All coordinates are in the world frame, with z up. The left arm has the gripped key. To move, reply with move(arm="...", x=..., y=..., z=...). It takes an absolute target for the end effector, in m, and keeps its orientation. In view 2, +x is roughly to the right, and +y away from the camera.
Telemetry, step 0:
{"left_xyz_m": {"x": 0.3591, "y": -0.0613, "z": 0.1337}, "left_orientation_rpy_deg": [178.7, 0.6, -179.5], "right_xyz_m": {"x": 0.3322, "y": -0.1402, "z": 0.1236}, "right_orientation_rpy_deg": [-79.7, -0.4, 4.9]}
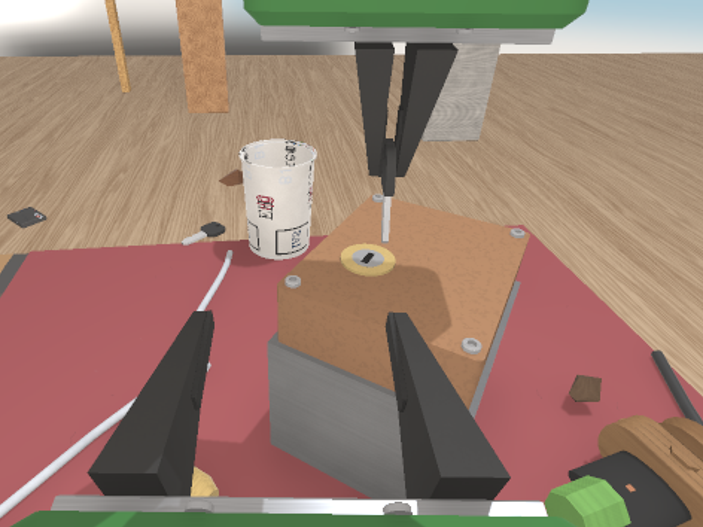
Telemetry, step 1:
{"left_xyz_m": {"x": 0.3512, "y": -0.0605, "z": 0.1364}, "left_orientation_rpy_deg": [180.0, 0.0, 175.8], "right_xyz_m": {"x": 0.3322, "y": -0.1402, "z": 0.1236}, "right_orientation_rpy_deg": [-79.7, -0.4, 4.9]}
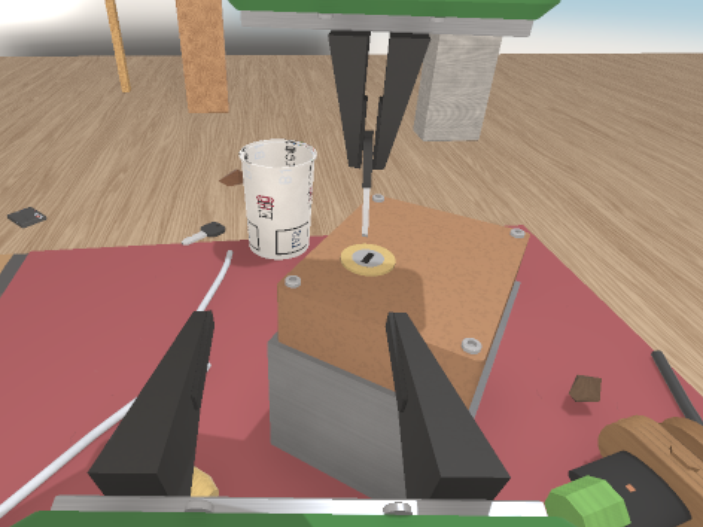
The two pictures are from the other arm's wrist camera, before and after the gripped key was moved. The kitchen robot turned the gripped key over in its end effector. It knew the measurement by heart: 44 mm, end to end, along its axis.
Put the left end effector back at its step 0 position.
move(arm="left", x=0.3591, y=-0.0613, z=0.1337)
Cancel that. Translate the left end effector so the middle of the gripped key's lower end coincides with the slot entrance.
move(arm="left", x=0.3537, y=-0.0585, z=0.1239)
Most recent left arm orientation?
[180.0, 0.0, 175.8]
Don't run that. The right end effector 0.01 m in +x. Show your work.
Now at {"x": 0.3322, "y": -0.1402, "z": 0.1236}
Move by {"x": 0.0100, "y": 0.0000, "z": 0.0000}
x: 0.3322 + 0.0100 = 0.3422
y: -0.1402 + 0.0000 = -0.1402
z: 0.1236 + 0.0000 = 0.1236
Answer: move(arm="right", x=0.3422, y=-0.1402, z=0.1236)
